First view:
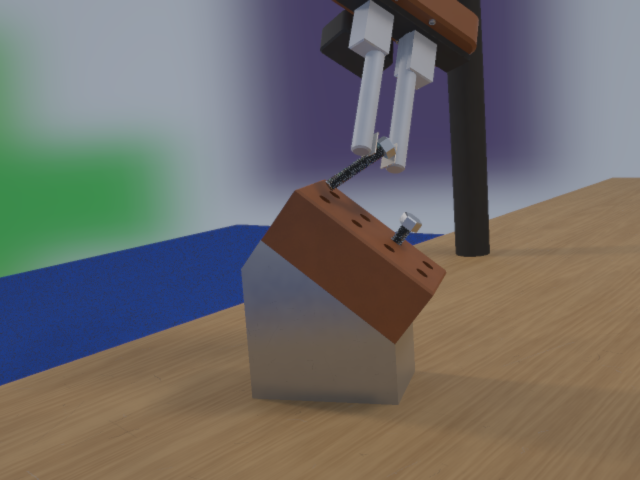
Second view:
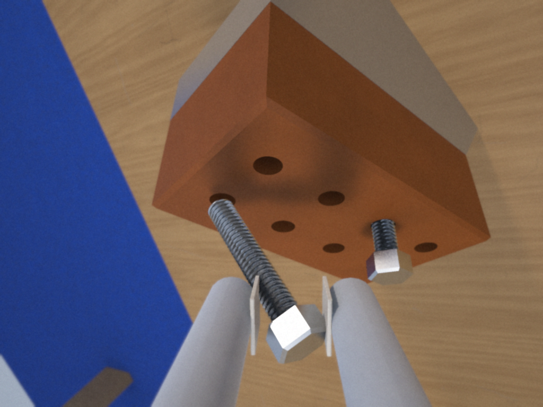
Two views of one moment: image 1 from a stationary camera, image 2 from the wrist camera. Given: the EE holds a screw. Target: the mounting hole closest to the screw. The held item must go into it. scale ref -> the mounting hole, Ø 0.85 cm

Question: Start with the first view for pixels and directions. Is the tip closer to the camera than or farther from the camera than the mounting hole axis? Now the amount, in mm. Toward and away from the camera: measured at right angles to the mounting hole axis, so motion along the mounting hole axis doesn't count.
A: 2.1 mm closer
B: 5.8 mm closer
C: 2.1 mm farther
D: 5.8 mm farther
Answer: D
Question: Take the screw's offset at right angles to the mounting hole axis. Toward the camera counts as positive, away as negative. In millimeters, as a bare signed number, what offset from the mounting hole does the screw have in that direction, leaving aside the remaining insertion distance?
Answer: -5.8
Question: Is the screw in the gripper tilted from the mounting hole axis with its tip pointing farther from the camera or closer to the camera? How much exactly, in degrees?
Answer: 24° closer
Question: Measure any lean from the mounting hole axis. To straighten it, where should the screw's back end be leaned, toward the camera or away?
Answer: It should be leaned toward the camera.
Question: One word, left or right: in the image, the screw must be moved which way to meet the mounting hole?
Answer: right
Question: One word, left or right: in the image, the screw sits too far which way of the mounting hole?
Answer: left
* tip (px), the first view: (328, 186)
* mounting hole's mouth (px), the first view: (324, 199)
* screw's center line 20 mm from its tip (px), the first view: (354, 169)
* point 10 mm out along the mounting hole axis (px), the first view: (333, 186)
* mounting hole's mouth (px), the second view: (222, 200)
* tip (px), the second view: (219, 208)
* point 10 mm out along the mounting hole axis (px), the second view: (219, 227)
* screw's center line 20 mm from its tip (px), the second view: (249, 256)
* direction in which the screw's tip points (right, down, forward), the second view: [-0.48, -0.64, 0.60]
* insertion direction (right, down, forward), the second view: [0.03, -0.84, 0.55]
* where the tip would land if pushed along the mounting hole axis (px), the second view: (221, 189)
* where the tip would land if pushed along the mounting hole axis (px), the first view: (322, 194)
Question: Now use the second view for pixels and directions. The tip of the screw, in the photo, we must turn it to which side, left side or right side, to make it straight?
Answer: right
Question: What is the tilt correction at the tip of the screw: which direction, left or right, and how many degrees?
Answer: Right, 28°
